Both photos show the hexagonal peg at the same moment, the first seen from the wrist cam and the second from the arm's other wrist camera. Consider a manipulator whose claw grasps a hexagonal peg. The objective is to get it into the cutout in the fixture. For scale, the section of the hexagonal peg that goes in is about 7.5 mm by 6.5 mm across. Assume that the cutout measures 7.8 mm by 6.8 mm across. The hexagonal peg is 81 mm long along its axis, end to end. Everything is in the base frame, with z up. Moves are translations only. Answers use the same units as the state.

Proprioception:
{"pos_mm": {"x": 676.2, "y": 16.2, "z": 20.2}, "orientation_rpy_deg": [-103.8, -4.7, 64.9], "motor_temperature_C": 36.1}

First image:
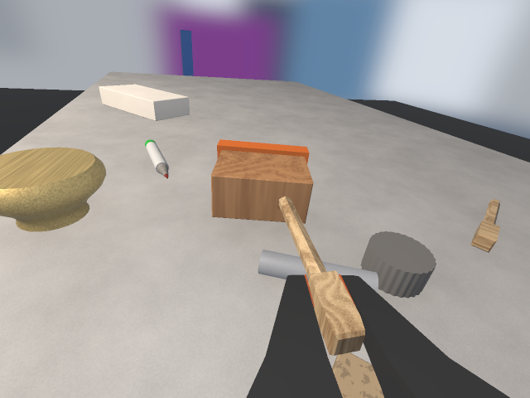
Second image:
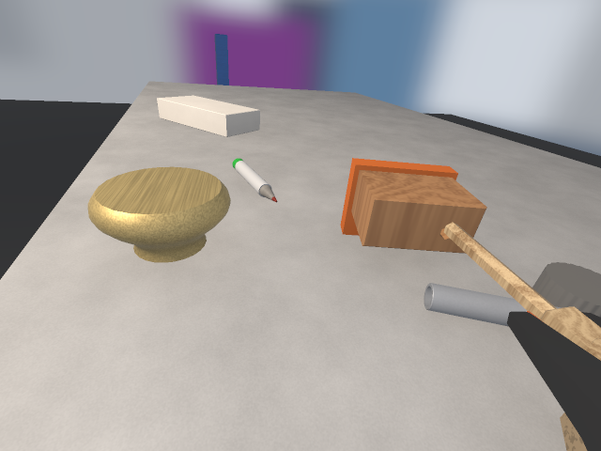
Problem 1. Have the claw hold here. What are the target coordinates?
{"x": 676.2, "y": 16.2, "z": 20.2}
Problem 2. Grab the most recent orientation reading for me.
[-103.8, -4.7, 64.9]
